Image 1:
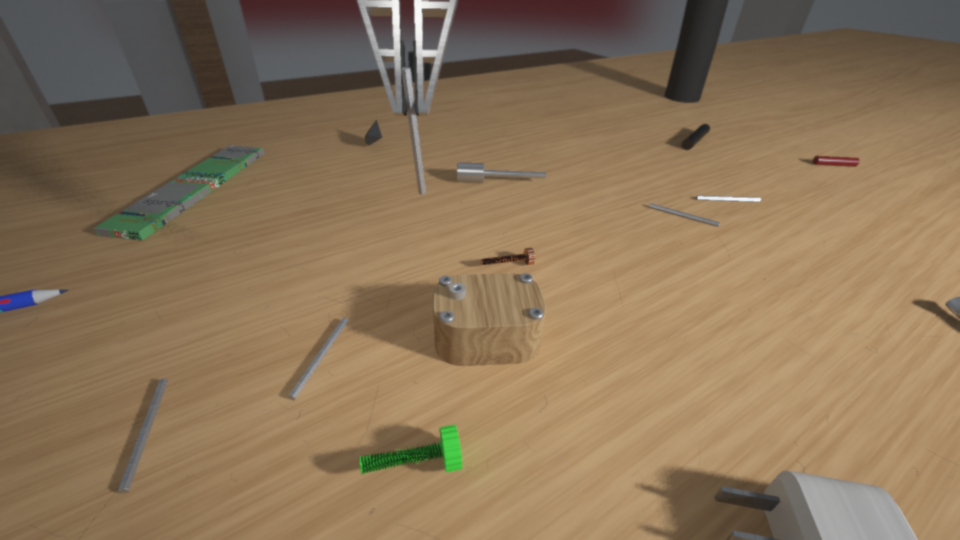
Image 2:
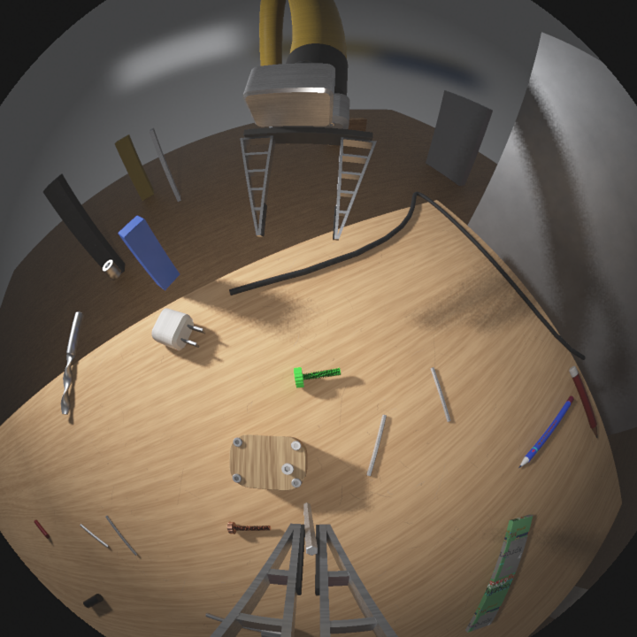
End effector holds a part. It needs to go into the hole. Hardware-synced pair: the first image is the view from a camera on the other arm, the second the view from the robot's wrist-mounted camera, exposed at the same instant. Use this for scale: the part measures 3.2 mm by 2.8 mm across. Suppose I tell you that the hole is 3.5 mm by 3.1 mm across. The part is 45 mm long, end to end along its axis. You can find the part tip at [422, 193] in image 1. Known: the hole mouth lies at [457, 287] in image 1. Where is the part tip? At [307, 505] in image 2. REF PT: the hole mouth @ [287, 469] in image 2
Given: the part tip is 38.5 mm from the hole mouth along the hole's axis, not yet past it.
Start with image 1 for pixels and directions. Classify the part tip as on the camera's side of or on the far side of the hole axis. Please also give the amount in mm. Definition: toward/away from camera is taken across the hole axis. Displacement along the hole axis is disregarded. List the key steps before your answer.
Tip at [422, 193], hole at [457, 287]
Gap along the axis ≈ 38.5 mm
Pushed straight in, it lands at [426, 272]
Its miss has a component of 16.1 px away from the camera
Scale that way ≈ 1.43 px/mm
Offset = 16.1 / 1.43 = 11.3 mm
So: 11.3 mm to the far side

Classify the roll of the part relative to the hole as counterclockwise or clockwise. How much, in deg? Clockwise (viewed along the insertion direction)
Can't tell exactly from this view: somewhere between 35° clockwise and 10° counterclockwise. A closer look or another angle would help.

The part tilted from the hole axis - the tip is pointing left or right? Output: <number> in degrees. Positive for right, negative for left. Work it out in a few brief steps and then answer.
Tip at [422, 193]
30 mm back along its center line: [411, 114]
If it were straight, that would be at [418, 114]
The difference has a component of 6.2 px left
At about 2.92 px/mm, that's 6.2 / 2.92 = 2.1 mm
Its back end leans asin(2.1 / 30) = 4° that way, so its tip points right
So: 4

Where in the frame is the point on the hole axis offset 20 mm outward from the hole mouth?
[457, 248]

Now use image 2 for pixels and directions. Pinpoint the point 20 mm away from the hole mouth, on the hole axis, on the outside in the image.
[282, 474]

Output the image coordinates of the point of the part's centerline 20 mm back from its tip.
[308, 520]

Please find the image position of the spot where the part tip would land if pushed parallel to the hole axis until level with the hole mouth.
[310, 487]

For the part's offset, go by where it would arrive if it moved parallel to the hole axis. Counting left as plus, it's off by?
-13.1 mm

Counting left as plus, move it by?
13.1 mm
